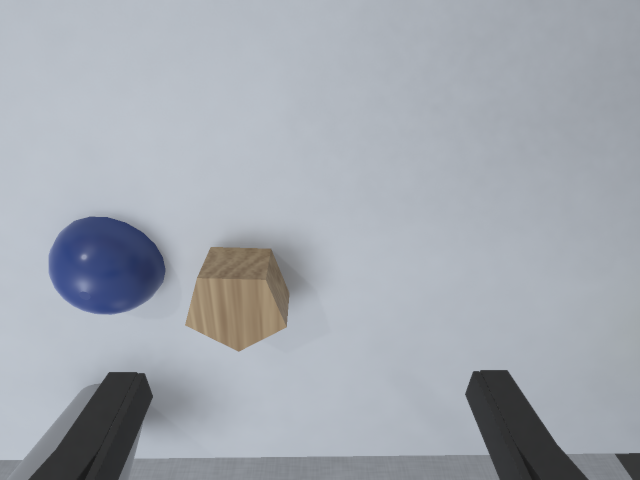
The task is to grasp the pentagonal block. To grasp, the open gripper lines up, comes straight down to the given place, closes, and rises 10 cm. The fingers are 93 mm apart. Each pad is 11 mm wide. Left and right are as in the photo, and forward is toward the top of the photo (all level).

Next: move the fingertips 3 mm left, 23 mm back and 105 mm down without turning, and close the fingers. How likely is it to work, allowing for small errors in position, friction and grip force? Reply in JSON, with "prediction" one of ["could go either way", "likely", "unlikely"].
{"prediction": "unlikely"}
